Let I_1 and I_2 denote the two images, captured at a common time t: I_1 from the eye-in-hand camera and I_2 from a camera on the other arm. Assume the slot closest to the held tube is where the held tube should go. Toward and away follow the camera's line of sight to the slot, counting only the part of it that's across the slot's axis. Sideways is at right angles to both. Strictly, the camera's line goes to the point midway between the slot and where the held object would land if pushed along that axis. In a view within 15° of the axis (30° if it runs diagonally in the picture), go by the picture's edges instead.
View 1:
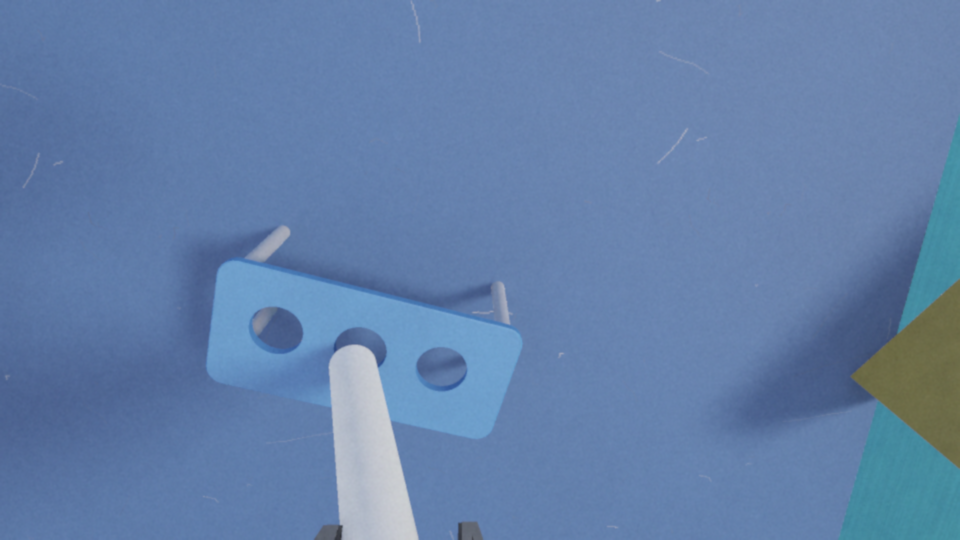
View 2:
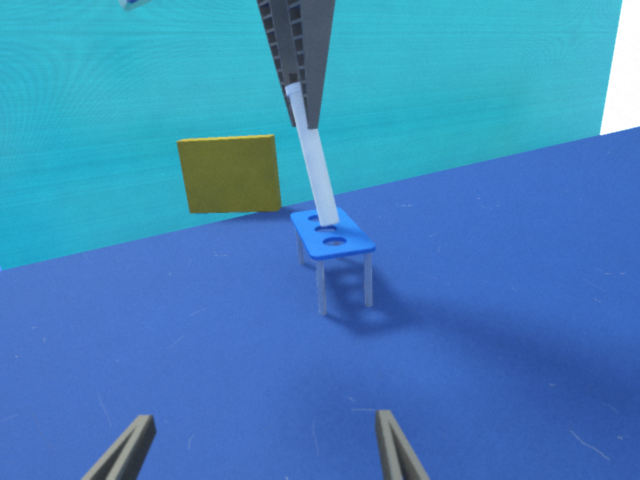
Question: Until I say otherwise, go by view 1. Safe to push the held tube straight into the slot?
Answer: No. Swing the held tube's rear end 13 degrees left and 9 degrees away from the camera, pivoting on its tip. Move the held tube 3.5 mm towards the camera. Then slide it straight in.
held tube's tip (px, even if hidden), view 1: [352, 364]
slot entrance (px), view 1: [360, 350]
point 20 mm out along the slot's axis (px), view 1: [347, 387]
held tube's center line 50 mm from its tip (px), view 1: [368, 468]
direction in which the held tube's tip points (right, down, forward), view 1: [-0.28, -0.31, 0.91]
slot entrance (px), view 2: [325, 228]
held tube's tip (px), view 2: [330, 224]
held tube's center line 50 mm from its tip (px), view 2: [313, 155]
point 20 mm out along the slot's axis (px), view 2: [323, 202]
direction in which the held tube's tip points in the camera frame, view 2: [0.23, 0.96, 0.13]
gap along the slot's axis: 3.2 mm
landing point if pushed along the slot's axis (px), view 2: [330, 228]
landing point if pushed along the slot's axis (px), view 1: [354, 358]
